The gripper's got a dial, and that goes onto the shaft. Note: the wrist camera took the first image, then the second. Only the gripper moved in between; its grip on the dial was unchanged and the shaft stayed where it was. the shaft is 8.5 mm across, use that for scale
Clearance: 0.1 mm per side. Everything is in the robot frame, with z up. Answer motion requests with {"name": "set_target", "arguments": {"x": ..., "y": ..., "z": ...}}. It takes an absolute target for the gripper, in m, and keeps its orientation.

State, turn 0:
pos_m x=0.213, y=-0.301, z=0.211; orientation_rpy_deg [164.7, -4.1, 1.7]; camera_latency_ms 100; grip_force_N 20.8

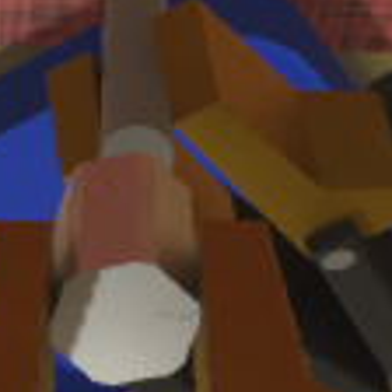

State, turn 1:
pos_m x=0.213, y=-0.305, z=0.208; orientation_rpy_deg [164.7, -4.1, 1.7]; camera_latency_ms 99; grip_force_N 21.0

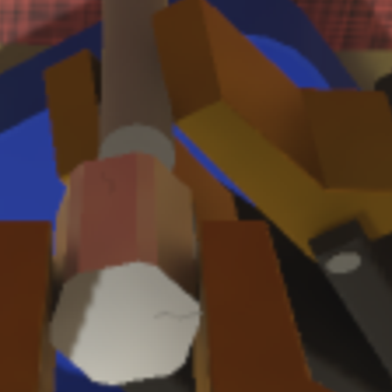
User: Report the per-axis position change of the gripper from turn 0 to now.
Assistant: x=0.000, y=-0.004, z=-0.003
